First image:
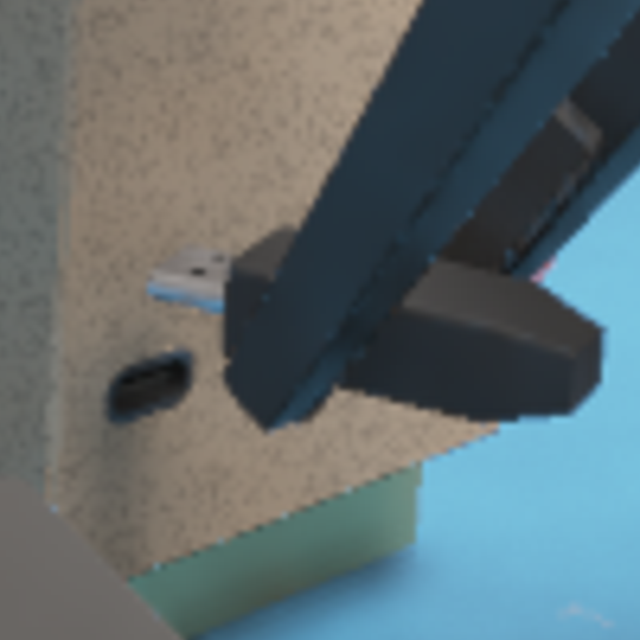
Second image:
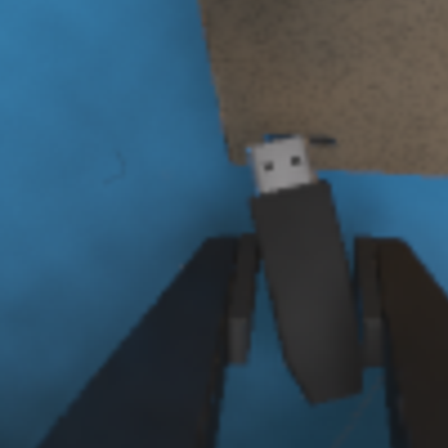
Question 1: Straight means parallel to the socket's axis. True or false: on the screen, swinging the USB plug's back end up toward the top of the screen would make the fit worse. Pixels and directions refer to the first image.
True
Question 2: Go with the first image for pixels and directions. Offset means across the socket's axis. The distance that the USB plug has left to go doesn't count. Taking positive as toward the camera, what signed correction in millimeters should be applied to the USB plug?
-8.0 mm
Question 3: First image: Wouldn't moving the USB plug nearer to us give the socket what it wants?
No
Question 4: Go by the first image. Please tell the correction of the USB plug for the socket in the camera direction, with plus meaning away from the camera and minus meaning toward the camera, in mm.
+8.0 mm
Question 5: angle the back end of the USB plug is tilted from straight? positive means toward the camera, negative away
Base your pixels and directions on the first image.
-15°
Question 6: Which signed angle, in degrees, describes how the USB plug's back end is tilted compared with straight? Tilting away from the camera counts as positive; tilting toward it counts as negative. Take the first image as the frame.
+15°
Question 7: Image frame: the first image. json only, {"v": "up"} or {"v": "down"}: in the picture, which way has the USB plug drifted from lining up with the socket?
{"v": "up"}
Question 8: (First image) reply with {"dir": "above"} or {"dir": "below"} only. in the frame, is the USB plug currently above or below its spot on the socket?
{"dir": "above"}
